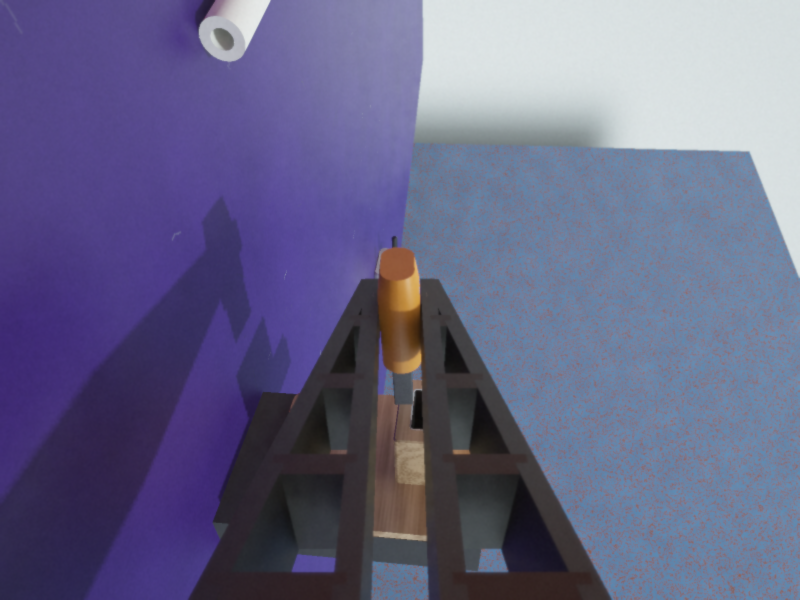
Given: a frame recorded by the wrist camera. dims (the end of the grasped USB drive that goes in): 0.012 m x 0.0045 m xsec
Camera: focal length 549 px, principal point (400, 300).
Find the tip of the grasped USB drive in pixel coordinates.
(403, 386)
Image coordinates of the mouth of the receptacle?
(423, 409)
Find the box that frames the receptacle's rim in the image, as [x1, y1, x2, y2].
[410, 389, 434, 430]
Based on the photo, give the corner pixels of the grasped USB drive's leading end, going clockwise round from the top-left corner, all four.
(395, 369), (412, 369), (413, 405), (394, 405)
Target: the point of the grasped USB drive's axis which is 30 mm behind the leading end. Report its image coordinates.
(398, 291)
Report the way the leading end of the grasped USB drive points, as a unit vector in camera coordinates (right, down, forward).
[0.04, 0.79, 0.62]
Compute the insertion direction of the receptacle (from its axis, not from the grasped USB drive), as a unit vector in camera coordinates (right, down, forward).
[0.02, 0.78, 0.63]
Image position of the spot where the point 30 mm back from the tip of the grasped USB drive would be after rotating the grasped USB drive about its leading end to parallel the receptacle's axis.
(401, 292)
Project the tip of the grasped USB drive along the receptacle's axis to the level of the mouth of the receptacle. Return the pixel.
(404, 406)
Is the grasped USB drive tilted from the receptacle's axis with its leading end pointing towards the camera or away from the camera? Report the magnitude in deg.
Towards, 1.0°
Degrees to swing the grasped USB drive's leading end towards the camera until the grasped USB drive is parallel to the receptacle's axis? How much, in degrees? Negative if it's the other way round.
-1.0
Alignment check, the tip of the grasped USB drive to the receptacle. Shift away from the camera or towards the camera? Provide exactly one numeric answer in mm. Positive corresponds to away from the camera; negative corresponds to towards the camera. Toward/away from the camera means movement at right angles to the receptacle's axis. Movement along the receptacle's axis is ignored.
-1.0
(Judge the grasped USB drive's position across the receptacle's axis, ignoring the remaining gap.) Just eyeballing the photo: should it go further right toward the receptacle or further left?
It should go further right.
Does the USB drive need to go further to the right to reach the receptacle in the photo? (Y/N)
Y
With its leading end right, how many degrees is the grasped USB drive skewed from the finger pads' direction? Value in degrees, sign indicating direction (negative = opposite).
2.3
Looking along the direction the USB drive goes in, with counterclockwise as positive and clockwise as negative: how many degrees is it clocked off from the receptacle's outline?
5.9°
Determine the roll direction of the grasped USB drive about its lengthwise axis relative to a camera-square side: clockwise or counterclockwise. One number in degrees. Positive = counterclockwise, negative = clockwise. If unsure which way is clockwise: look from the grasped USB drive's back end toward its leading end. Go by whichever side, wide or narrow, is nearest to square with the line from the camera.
-2.0
